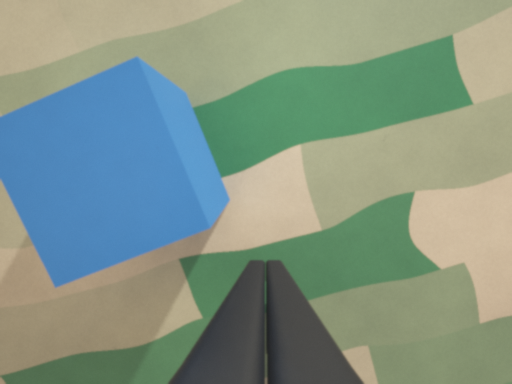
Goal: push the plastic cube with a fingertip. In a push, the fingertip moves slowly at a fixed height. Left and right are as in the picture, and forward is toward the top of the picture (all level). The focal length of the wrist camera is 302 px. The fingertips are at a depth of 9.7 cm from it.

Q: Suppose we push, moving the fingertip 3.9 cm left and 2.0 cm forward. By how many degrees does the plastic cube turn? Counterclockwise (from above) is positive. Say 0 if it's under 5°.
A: -22

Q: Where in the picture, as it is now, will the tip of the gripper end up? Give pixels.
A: (141, 214)

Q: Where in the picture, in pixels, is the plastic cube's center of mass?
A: (132, 172)

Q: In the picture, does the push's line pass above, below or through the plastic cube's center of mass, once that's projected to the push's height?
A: Below it
